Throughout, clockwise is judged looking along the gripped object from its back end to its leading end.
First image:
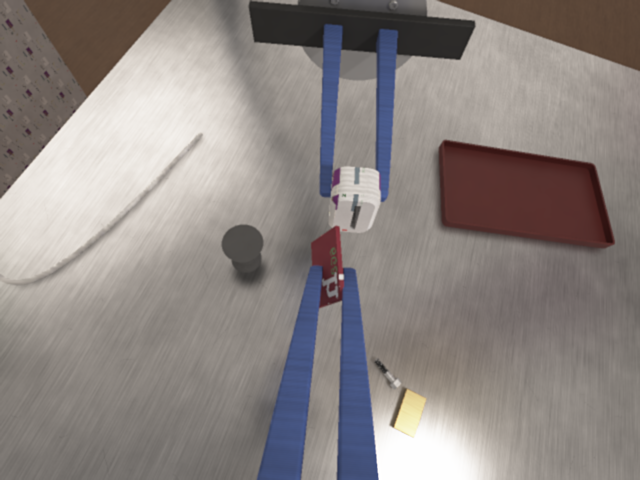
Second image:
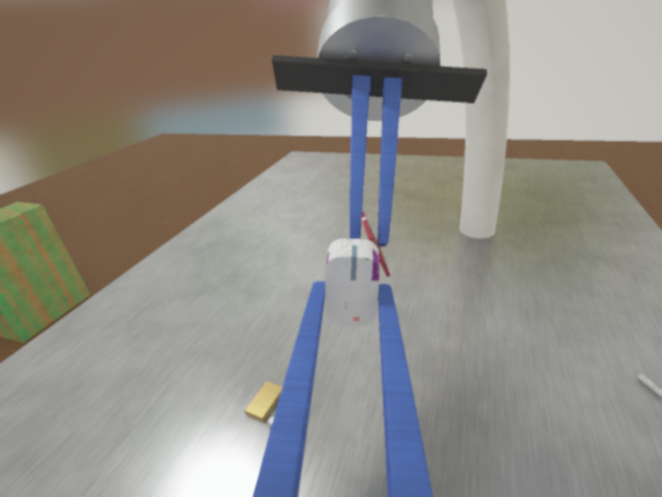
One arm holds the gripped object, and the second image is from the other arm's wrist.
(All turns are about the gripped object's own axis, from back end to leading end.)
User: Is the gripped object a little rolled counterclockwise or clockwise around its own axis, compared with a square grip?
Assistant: clockwise
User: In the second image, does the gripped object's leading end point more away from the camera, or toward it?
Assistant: toward
